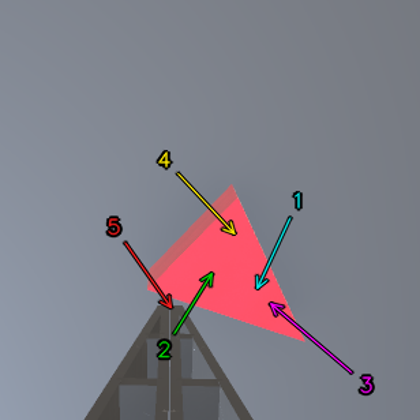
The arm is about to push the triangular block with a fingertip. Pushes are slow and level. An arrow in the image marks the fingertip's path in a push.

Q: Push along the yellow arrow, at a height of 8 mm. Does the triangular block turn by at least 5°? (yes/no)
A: yes
